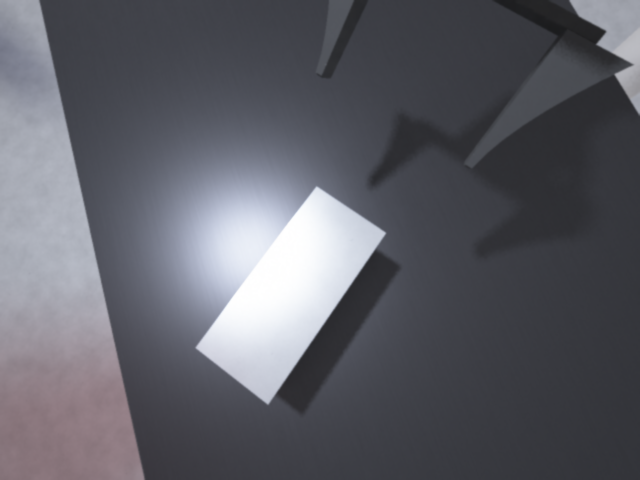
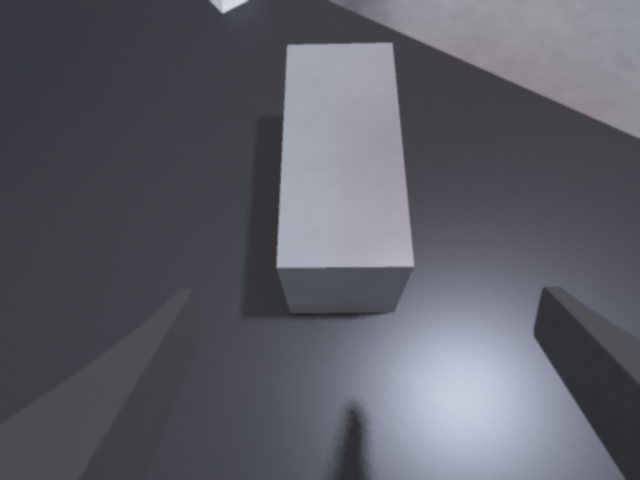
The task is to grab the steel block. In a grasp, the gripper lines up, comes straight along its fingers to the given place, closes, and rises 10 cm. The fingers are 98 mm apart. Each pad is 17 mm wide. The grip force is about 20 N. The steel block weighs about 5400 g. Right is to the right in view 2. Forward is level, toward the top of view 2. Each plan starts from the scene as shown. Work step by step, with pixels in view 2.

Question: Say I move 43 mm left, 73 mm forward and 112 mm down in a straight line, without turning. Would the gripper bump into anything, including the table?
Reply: Path of the gripper's tip: [366, 311] to [274, 246]
Height above the table: 140 mm to 28 mm
After 82 mm, a finger hits the steel block at [403, 265].
Answer: Yes.

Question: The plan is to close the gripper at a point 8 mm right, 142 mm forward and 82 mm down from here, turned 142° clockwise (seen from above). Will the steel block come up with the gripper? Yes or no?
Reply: Open fingertips: [293, 161] and [420, 80]
Their height above the table: 58 mm
Way in: a finger hits the steel block at [283, 135].
Answer: No
